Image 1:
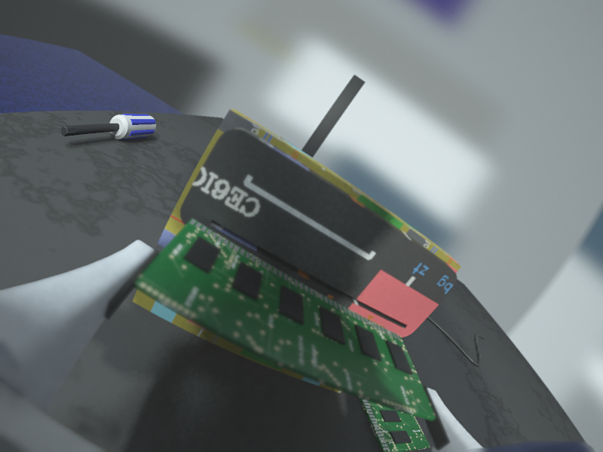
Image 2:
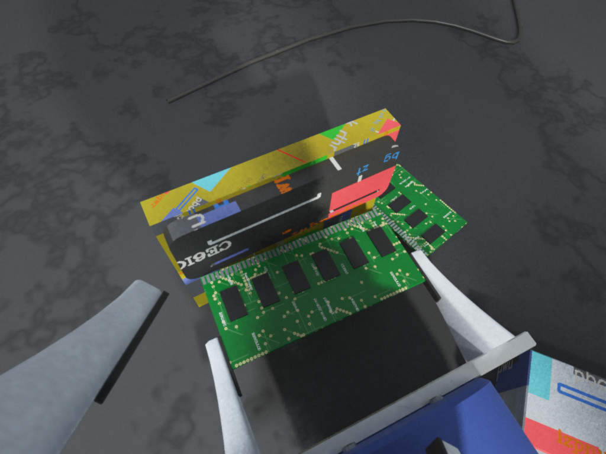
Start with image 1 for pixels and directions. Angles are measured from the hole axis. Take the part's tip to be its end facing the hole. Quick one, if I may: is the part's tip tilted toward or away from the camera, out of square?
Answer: Away
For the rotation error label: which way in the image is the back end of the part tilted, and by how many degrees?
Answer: Left, 2°
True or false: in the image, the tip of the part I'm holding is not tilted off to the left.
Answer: True
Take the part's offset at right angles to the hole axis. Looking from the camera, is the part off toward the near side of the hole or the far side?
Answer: Near side
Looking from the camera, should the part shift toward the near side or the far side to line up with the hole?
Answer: Far side
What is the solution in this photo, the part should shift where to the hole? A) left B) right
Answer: B
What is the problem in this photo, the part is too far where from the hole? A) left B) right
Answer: A
